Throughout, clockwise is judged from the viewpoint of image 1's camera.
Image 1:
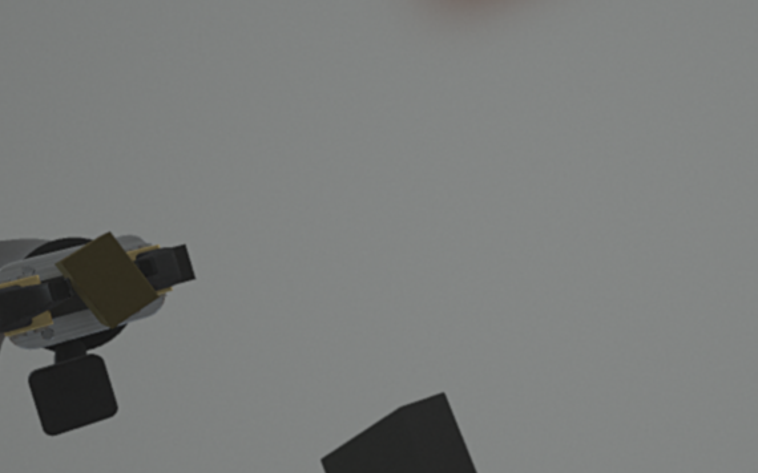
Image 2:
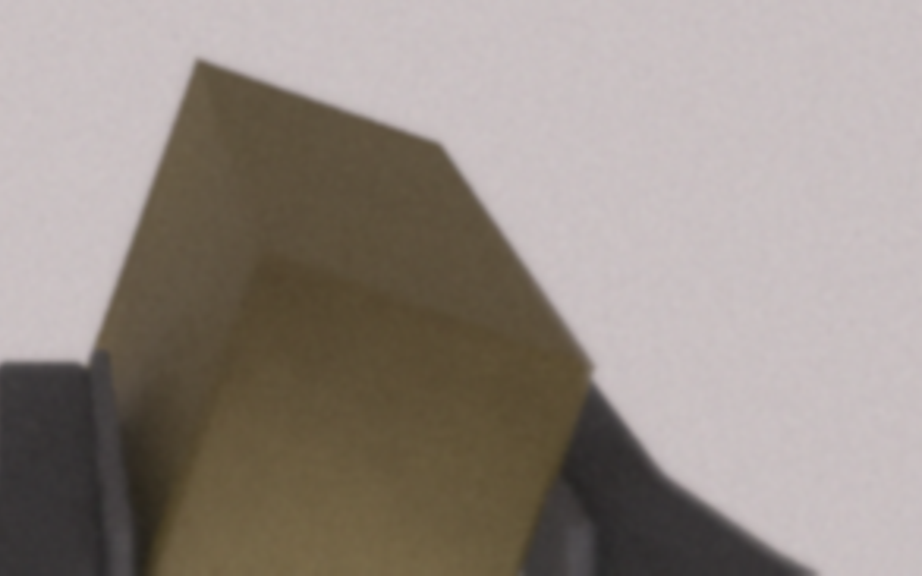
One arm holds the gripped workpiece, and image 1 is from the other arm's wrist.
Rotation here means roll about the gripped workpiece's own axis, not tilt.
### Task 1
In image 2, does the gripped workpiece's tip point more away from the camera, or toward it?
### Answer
Away
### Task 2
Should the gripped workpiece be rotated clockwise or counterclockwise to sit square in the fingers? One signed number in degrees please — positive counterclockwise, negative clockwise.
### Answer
-19
